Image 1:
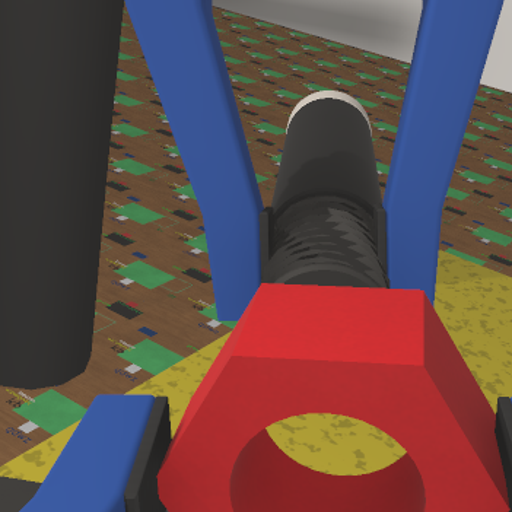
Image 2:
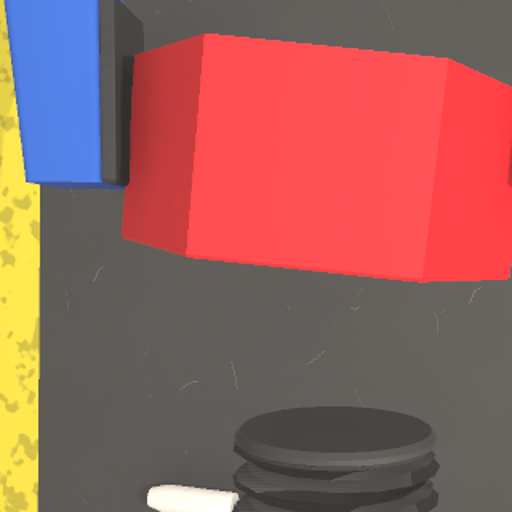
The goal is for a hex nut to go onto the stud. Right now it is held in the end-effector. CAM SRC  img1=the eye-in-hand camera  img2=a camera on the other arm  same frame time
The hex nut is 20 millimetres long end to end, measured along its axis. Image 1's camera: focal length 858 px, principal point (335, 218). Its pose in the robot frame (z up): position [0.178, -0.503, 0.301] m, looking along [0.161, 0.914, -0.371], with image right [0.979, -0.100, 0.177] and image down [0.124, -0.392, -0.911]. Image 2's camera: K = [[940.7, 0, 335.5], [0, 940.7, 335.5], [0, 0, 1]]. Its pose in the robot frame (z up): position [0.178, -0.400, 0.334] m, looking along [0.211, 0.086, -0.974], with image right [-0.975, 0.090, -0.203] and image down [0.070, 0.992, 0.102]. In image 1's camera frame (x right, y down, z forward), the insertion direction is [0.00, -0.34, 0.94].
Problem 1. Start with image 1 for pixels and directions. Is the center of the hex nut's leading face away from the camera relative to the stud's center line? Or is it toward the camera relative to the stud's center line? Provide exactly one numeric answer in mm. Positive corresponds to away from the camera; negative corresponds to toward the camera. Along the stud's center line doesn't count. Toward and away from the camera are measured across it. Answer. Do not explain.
2

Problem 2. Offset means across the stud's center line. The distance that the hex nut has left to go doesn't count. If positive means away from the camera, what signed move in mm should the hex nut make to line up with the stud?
-2 mm

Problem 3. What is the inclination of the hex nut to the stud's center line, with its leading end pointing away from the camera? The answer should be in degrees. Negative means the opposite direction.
-0.7

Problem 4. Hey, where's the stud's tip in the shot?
(324, 330)

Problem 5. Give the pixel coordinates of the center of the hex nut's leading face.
(341, 406)

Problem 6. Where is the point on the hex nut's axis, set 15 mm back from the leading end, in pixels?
(331, 470)

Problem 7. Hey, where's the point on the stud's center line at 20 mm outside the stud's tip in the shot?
(322, 395)

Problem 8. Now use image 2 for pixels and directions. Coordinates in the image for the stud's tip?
(336, 427)

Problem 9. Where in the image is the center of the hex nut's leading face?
(314, 259)

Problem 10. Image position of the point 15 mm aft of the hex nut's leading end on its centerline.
(328, 125)

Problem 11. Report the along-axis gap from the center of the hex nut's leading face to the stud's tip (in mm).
19 mm

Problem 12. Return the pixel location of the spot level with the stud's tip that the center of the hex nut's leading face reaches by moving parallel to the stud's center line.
(313, 421)

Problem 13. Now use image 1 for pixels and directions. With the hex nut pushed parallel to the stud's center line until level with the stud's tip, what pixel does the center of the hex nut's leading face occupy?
(340, 343)
